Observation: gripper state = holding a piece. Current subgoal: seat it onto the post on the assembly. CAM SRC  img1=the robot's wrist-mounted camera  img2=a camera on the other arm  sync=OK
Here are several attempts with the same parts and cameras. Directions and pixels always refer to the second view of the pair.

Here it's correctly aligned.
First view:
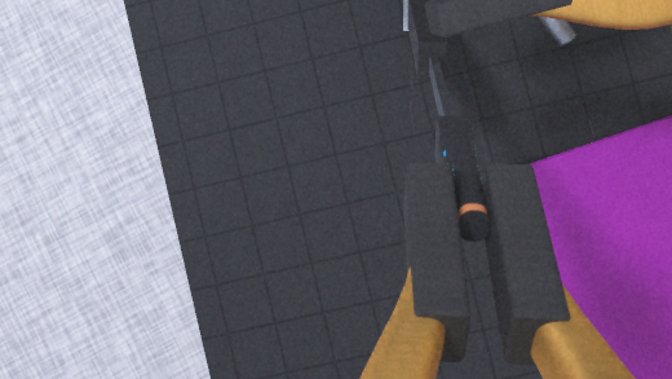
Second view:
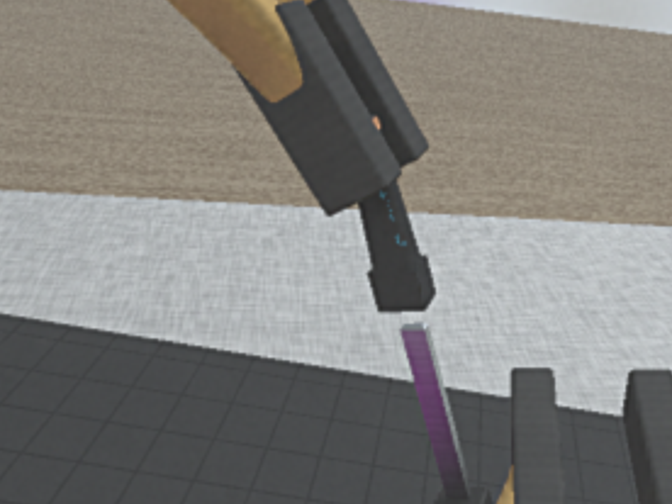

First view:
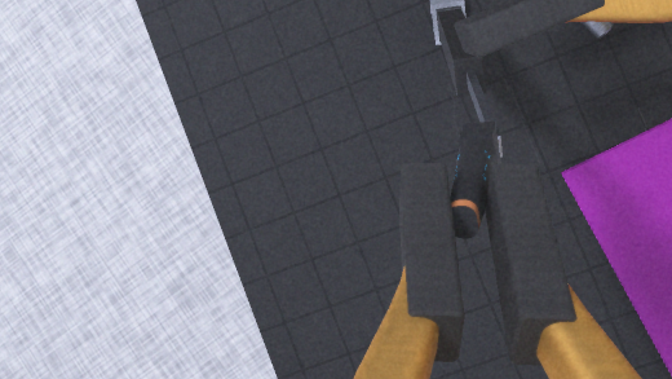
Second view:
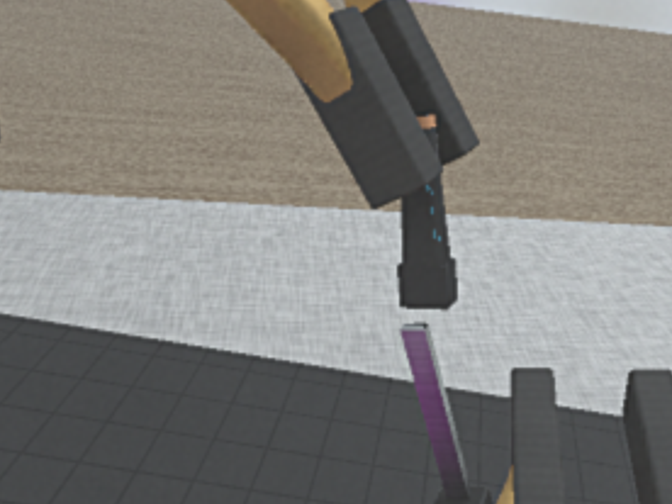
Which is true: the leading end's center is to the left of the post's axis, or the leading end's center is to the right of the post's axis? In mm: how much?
Right, 4.1 mm
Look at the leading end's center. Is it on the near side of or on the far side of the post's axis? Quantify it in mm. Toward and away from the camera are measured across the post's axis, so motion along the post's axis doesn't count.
Far side, 1.8 mm
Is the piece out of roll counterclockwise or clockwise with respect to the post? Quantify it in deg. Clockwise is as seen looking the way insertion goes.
Counterclockwise, 2.1 degrees
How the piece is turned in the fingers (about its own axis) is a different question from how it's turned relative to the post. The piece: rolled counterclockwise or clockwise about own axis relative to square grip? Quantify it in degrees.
Counterclockwise, 10.2 degrees
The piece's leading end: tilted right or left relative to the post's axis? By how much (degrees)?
Left, 10.1 degrees
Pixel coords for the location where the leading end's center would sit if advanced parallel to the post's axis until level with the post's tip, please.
[432, 315]
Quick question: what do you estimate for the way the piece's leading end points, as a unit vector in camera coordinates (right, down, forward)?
[0.06, 0.97, 0.24]

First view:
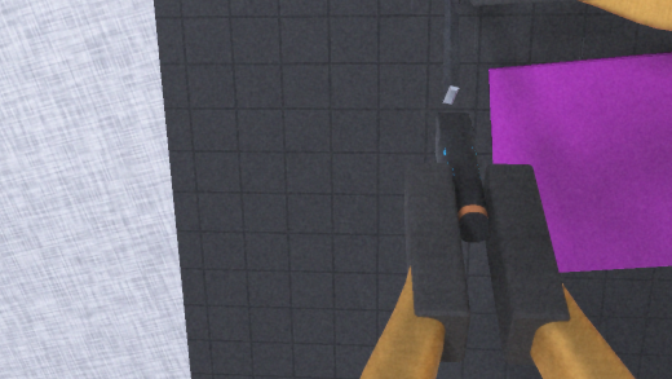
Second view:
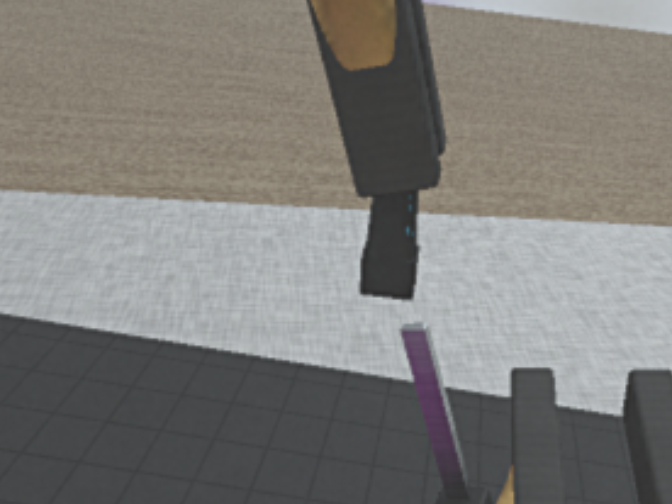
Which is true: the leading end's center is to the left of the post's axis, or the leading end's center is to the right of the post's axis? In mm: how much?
Left, 2.9 mm
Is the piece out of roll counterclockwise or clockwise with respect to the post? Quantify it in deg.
Counterclockwise, 14.0 degrees
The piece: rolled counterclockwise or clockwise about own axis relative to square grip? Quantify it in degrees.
Counterclockwise, 0.1 degrees
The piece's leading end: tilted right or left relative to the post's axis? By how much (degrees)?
Left, 17.0 degrees
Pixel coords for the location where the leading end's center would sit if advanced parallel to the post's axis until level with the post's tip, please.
[398, 327]
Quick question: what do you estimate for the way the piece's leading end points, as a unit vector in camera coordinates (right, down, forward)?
[-0.10, 0.85, 0.52]

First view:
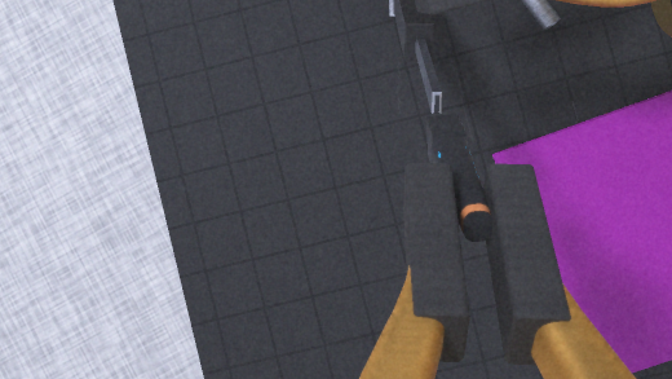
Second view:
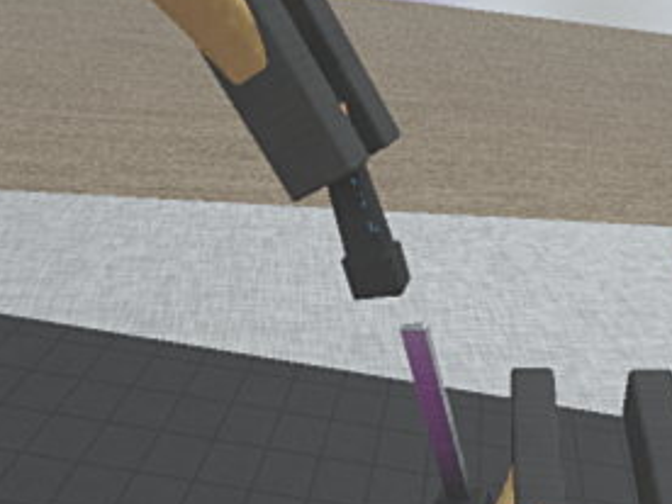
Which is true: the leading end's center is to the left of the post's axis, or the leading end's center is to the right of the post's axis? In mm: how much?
Left, 3.9 mm
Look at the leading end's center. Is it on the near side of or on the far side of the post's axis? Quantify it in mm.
Far side, 1.6 mm
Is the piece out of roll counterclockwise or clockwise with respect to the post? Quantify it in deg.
Counterclockwise, 4.5 degrees
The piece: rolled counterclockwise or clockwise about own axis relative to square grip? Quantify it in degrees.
Counterclockwise, 4.5 degrees
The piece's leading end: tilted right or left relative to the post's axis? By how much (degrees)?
Right, 1.6 degrees
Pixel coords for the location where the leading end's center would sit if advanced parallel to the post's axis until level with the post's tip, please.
[393, 326]
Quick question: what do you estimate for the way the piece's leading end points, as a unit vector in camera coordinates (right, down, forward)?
[0.24, 0.86, 0.45]

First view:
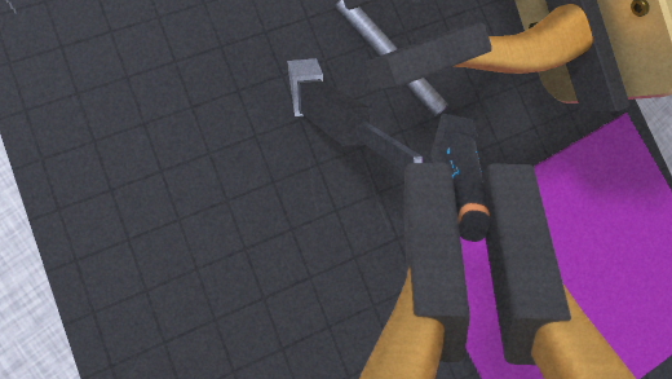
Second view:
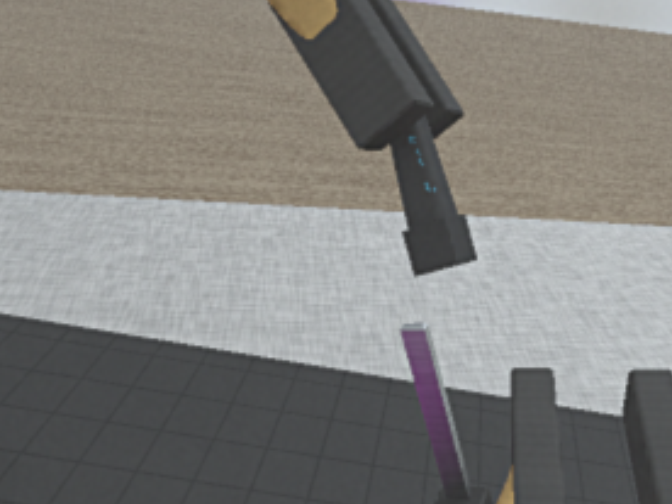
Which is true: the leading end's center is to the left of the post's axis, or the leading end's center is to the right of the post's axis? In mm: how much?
Right, 8.5 mm
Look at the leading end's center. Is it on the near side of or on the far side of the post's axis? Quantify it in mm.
Near side, 6.6 mm
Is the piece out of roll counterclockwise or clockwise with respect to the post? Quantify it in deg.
Clockwise, 12.1 degrees
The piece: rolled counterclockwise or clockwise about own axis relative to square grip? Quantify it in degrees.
Clockwise, 12.1 degrees
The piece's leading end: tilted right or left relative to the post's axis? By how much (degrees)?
Right, 1.2 degrees
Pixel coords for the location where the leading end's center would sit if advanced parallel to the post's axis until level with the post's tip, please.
[460, 329]
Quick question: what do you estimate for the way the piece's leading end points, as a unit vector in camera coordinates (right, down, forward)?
[0.26, 0.96, 0.03]
